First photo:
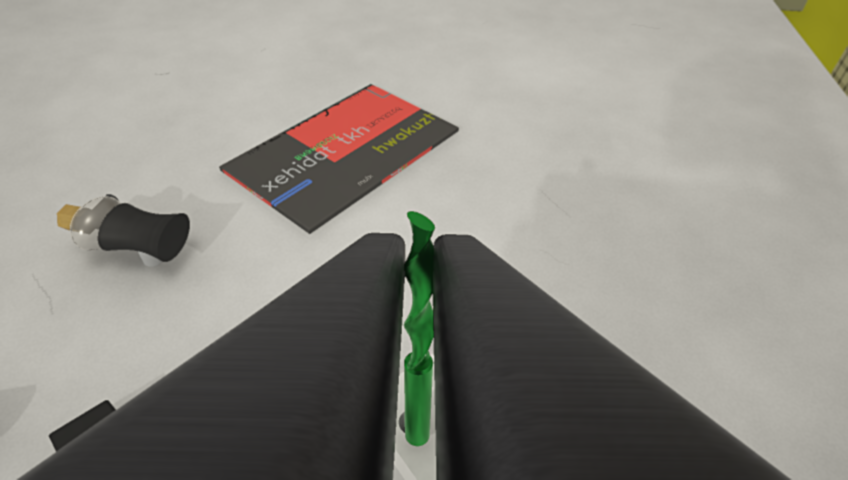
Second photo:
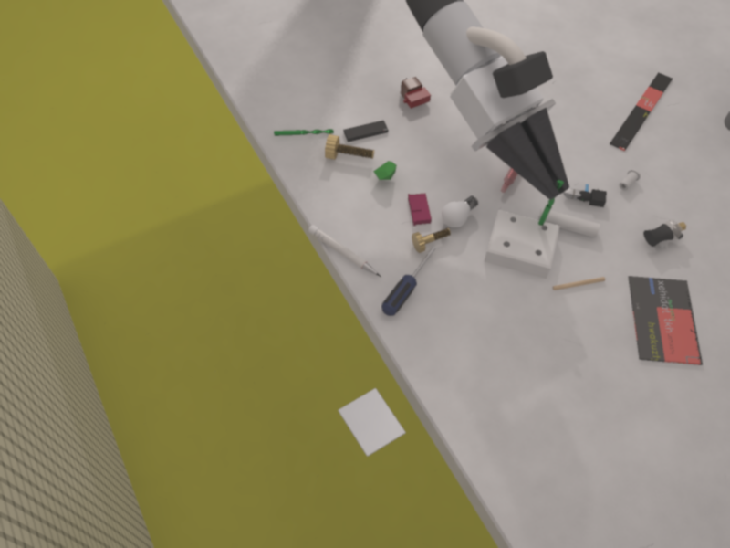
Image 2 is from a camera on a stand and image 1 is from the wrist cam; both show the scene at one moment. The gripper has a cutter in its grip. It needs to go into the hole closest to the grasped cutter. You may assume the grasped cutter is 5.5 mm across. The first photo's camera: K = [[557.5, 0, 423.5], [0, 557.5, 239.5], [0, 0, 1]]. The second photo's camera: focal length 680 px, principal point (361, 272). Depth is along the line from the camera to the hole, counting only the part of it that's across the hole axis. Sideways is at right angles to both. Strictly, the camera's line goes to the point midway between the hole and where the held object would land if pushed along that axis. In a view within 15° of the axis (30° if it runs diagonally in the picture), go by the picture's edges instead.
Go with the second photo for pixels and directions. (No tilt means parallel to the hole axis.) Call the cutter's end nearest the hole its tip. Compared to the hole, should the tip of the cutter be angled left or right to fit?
Right.
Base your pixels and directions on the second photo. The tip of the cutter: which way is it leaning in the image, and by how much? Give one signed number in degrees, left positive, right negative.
3°
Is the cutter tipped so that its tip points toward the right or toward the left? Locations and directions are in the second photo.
Its tip points toward the left.
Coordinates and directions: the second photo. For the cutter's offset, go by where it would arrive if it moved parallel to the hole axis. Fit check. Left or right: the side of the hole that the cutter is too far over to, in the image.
Left
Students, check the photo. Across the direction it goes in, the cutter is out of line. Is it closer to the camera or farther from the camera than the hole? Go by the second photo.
Farther
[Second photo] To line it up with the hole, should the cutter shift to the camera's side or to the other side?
the camera's side
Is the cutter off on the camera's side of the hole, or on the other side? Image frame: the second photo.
the other side
